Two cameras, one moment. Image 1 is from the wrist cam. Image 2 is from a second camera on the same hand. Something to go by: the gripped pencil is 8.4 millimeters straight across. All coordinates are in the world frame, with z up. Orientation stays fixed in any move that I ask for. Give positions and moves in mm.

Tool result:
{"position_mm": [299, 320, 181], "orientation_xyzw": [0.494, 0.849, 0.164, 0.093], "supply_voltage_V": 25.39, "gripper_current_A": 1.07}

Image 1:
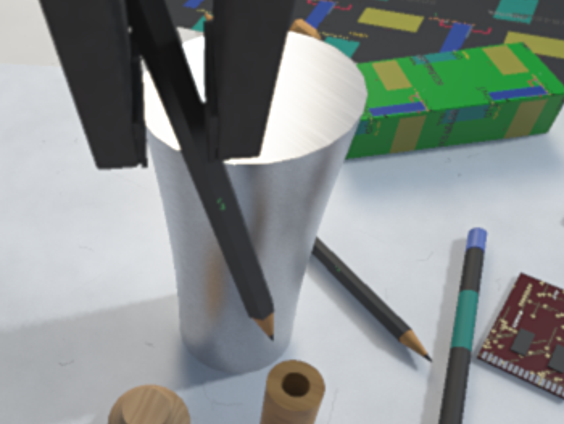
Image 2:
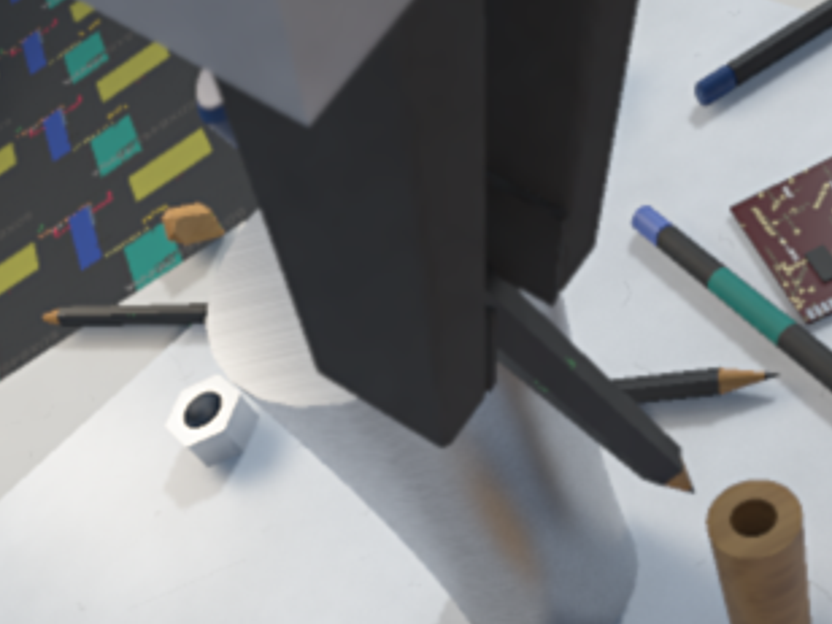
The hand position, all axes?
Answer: [299, 320, 181]
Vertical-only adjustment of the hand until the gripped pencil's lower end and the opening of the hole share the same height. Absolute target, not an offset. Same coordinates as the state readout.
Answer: [299, 320, 164]
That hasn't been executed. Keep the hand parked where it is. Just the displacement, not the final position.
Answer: [0, 0, 0]
